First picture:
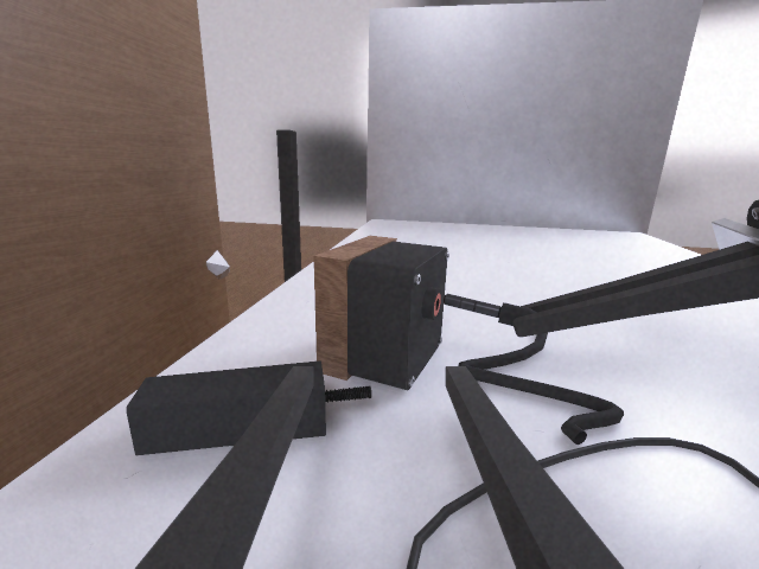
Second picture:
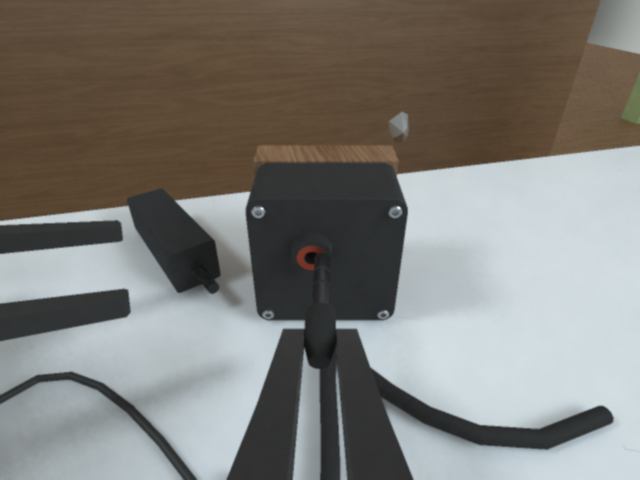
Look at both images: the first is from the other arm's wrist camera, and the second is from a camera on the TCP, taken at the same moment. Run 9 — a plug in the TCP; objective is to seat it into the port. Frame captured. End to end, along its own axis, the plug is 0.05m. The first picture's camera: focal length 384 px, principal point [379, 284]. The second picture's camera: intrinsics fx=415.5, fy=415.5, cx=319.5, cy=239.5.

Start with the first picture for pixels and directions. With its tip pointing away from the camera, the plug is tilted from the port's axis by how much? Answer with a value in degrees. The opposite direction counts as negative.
0.0

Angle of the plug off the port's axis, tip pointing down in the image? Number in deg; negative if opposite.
-4.2

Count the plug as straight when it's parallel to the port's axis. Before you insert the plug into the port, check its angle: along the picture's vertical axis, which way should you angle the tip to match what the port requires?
Down

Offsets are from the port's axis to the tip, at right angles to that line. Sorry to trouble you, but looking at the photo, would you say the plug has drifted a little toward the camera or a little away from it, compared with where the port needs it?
away

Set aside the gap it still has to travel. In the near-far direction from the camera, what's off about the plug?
It's too far from the camera.
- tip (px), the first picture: [444, 298]
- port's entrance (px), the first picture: [437, 304]
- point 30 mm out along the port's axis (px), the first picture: [494, 314]
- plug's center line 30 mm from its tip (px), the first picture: [500, 312]
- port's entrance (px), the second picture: [311, 258]
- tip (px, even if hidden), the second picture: [322, 257]
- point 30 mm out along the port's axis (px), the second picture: [310, 308]
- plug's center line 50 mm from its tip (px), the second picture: [319, 362]
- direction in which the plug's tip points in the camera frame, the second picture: [0.03, -0.62, 0.79]
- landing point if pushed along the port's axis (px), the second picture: [322, 253]
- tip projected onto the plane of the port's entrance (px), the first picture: [439, 297]
